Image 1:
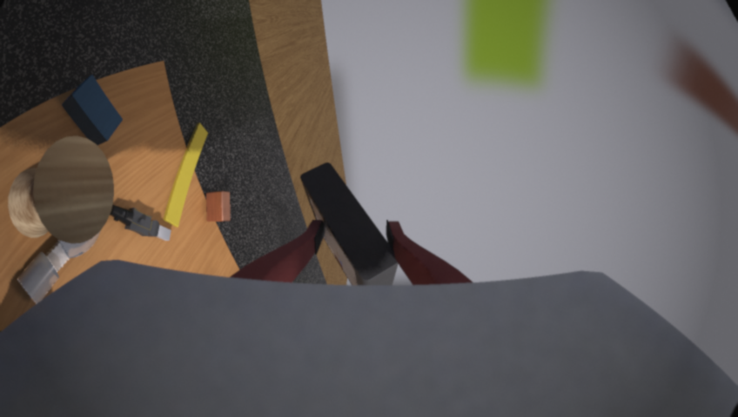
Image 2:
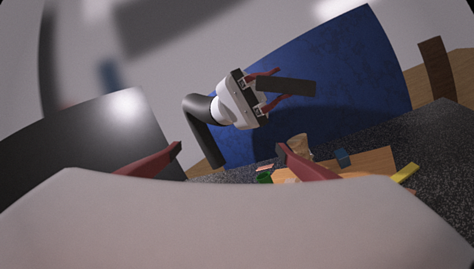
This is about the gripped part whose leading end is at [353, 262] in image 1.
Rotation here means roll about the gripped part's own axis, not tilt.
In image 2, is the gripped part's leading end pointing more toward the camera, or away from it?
Toward

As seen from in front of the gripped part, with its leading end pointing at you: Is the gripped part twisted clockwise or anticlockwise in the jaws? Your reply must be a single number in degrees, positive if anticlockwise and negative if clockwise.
-31.9

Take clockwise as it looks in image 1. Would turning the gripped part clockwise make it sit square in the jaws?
Yes

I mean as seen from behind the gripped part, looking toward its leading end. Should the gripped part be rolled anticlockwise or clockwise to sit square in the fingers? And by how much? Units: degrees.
Clockwise, 31.9°
